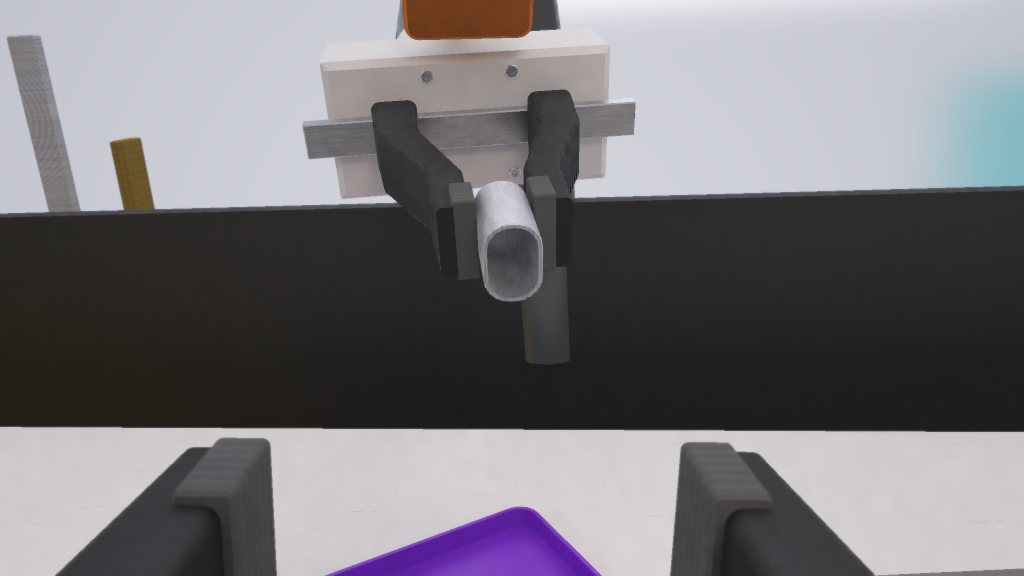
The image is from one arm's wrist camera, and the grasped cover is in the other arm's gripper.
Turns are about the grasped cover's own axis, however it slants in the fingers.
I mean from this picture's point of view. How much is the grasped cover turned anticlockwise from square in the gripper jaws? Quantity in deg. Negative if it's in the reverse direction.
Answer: -1
